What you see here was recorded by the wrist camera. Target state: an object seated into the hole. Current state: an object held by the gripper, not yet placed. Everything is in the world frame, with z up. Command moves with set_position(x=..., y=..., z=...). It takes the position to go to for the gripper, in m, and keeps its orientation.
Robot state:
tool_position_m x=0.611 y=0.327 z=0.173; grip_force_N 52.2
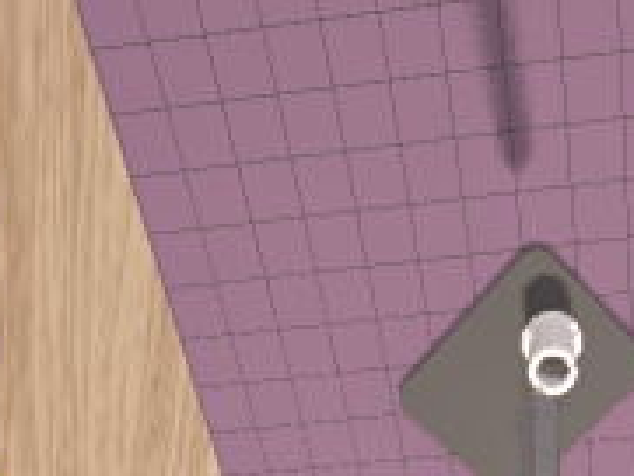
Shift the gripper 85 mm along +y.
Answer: set_position(x=0.611, y=0.412, z=0.173)
